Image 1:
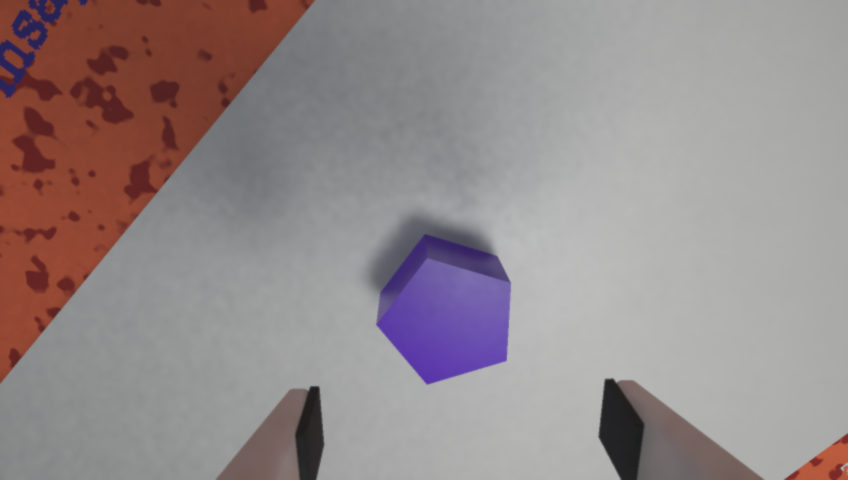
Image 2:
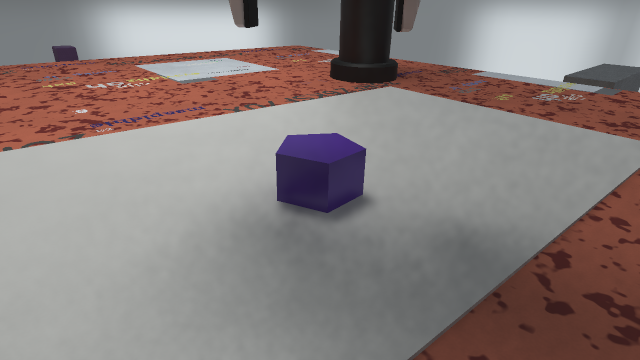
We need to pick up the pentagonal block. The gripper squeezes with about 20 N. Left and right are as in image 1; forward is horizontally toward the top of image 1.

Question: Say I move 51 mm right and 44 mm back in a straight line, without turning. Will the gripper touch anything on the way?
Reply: No.
